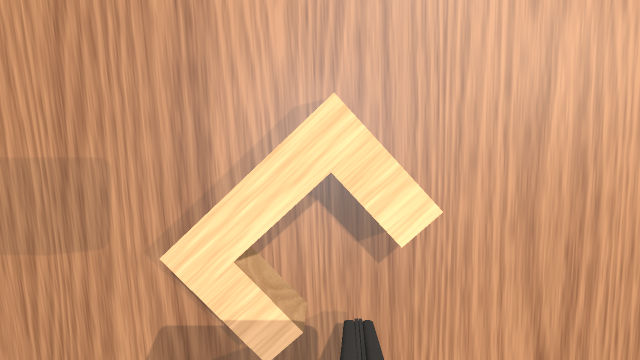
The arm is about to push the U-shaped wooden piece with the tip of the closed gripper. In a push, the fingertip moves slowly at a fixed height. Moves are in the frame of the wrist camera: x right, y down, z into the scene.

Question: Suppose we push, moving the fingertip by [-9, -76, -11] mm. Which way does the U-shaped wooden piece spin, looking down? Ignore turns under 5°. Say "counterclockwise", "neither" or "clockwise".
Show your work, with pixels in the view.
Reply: The push goes from [357, 337] to [333, 125].
In the view, it goes mostly up.
The center of mass is at [291, 216].
The push's line passes right of the center of mass.
Pushing up, right of the center of mass, turns it counterclockwise.
Answer: counterclockwise
